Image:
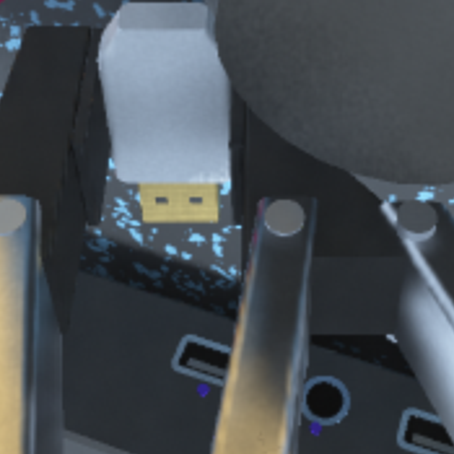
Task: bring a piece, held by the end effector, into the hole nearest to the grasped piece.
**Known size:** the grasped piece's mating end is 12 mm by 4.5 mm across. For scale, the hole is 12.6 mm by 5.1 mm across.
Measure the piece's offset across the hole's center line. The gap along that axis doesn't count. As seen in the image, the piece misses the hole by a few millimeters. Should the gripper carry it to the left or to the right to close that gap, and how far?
To the right, 3 mm

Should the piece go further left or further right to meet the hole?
right

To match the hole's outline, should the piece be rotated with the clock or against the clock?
with

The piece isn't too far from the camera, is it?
Yes, it is.

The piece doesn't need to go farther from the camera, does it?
No, it doesn't.
